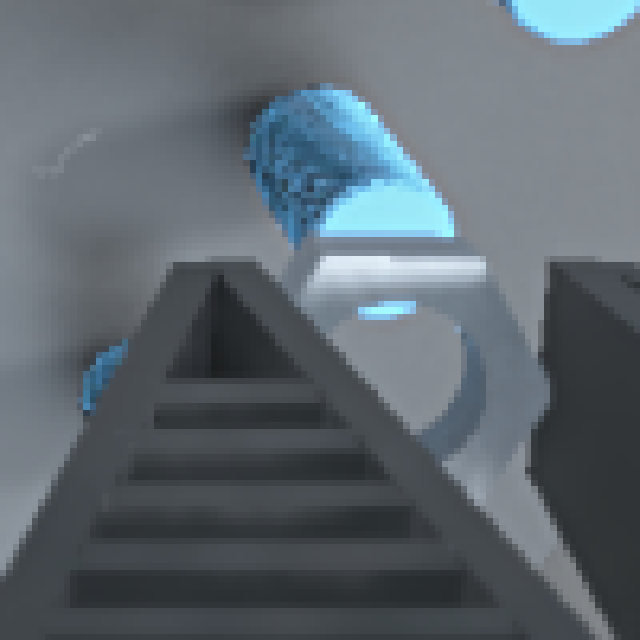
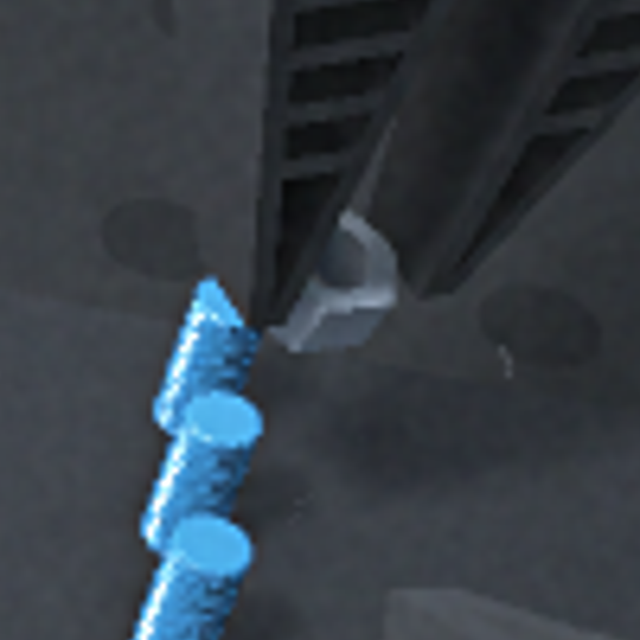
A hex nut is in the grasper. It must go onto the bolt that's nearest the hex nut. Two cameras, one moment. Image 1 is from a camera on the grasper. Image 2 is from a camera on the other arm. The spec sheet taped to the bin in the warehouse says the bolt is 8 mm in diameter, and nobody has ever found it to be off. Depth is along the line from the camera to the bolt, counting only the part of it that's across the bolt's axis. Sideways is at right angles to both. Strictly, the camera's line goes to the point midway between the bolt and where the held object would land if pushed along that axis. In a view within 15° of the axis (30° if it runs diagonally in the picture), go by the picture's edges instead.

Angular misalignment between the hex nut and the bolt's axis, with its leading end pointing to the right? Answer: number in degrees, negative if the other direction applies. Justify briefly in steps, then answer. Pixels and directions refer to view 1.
Leading end at (377,360)
10 mm back along its center line: (406,404)
If it were straight, that would be at (426,436)
The difference has a component of 21.3 px to the left
At about 21.3 px/mm, that's 21.3 / 21.3 = 1.0 mm
Its tail end leans asin(1.0 / 10) = 6° that way, so its leading end points to the right
=> +6

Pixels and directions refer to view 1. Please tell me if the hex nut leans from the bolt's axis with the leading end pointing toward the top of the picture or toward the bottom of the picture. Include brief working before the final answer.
Leading end at (377,360)
10 mm back along its center line: (406,404)
If it were straight, that would be at (426,436)
The difference has a component of 30.6 px toward the top of the picture
At about 19.87 px/mm, that's 30.6 / 19.87 = 1.5 mm
Its tail end leans asin(1.5 / 10) = 9° that way, so its leading end points toward the bottom of the picture
=> Down

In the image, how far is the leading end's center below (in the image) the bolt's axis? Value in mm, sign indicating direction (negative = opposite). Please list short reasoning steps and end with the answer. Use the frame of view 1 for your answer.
Leading end at (377,360), bolt at (384,251)
Gap along the axis ≈ 15.4 mm
Pushed straight on, it lands at (311,257)
Its miss has a component of 6.5 px toward the bottom of the picture
Scale that way ≈ 17.71 px/mm
Offset = 6.5 / 17.71 = 0.4 mm
=> +0.4
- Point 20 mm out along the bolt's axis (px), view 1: (479,387)
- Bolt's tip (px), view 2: (224,417)
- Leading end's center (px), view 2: (299,299)
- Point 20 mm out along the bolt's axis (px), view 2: (279,274)
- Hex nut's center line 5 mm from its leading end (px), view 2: (322,267)
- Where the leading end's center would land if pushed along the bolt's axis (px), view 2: (257,408)

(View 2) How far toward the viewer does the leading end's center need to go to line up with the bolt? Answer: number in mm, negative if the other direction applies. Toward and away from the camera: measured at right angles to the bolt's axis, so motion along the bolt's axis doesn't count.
+2.8

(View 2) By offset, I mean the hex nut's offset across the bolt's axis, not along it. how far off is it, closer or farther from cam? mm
farther, 2.8 mm
